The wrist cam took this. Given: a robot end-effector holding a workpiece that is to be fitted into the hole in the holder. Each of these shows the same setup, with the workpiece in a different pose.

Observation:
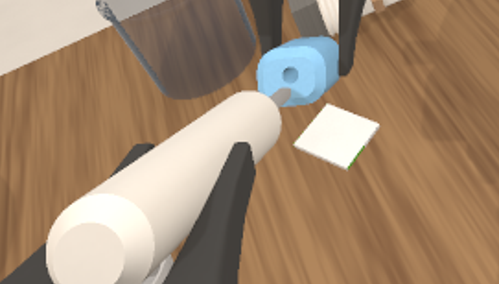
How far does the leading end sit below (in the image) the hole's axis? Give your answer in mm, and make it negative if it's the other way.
+3

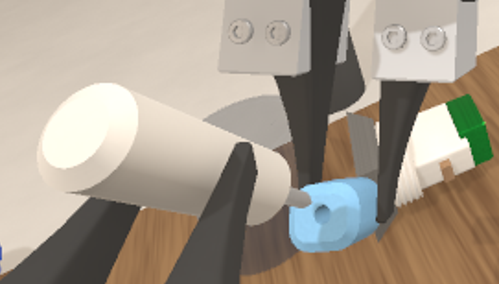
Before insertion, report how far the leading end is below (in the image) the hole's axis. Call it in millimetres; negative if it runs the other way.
-3
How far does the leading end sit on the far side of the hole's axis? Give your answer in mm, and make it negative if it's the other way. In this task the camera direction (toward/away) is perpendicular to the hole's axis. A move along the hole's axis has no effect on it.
+1

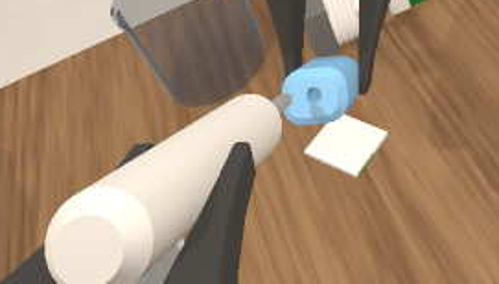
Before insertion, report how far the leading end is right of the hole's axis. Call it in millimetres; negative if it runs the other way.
-3
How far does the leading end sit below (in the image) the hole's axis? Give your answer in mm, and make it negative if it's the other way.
-2
